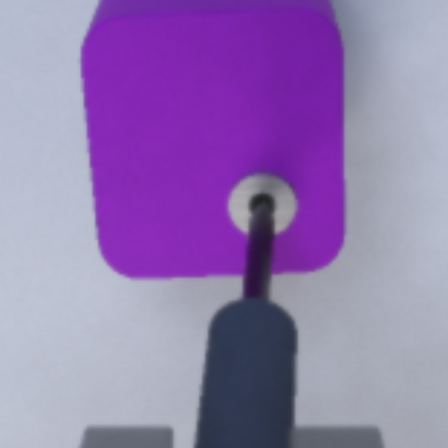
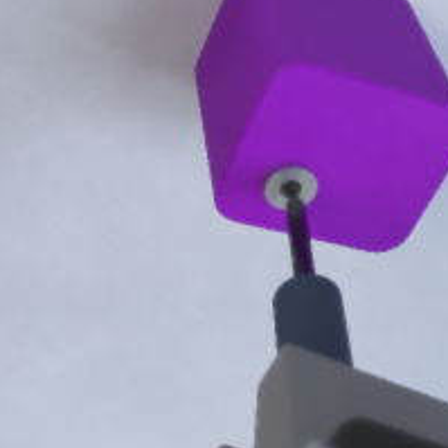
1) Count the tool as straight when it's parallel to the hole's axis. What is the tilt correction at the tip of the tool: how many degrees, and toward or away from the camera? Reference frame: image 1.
6.9° away from the camera
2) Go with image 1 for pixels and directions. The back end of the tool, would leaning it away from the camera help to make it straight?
No
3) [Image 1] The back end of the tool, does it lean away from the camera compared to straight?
Yes
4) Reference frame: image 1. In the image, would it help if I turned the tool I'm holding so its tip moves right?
No
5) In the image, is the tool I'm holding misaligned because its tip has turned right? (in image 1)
Yes
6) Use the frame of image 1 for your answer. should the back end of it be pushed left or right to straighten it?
right
